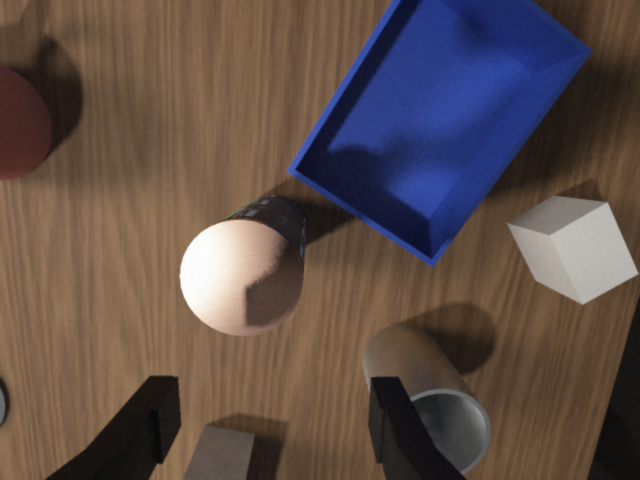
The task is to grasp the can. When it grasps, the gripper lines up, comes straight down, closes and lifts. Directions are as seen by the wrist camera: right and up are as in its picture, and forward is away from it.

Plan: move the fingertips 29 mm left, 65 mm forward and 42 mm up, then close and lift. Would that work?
No

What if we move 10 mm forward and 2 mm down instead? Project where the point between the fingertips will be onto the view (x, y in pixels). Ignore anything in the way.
(279, 394)
